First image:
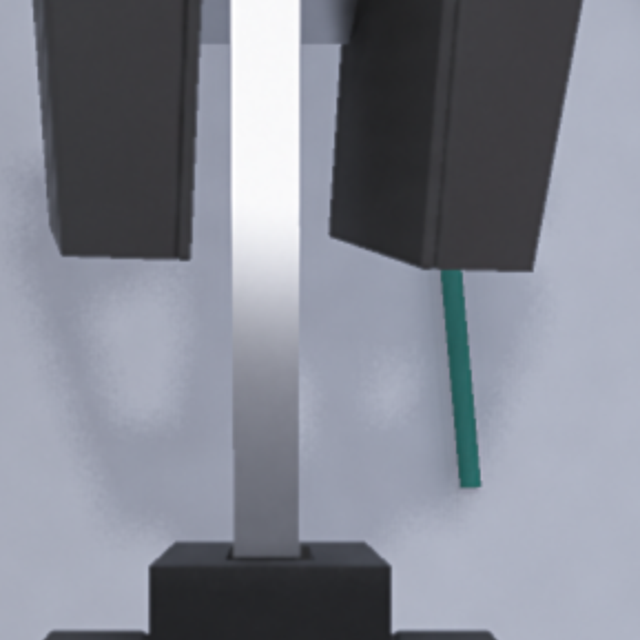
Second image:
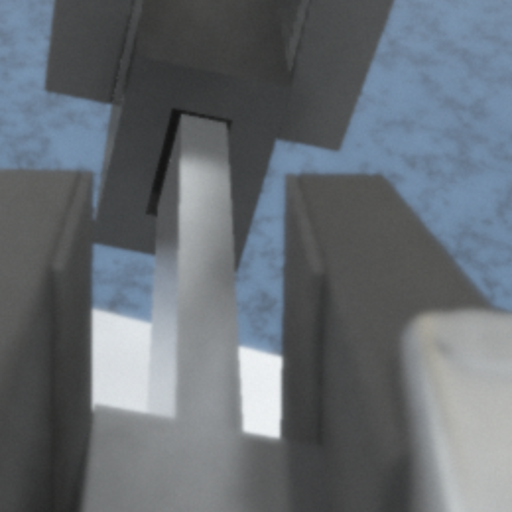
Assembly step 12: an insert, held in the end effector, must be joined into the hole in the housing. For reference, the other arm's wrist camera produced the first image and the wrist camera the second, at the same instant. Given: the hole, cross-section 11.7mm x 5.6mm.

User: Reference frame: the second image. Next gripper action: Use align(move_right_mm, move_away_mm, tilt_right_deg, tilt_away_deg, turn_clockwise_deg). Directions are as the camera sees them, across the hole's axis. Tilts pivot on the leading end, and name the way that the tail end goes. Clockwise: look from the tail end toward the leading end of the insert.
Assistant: align(-0.3, 0.3, 0, 0, 0)
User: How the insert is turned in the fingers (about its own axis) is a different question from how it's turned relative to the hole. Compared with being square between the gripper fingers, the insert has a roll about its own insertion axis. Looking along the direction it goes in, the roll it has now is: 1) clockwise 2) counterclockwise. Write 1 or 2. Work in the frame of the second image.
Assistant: 1
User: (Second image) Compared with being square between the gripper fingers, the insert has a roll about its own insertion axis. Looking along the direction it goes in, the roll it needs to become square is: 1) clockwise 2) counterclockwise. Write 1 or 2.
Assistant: 2
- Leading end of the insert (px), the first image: (266, 550)
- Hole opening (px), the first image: (270, 552)
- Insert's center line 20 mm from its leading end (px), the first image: (265, 256)
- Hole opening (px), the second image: (188, 168)
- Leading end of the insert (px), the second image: (191, 166)
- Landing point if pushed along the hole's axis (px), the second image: (191, 165)
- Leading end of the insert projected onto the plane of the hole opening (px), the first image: (266, 552)
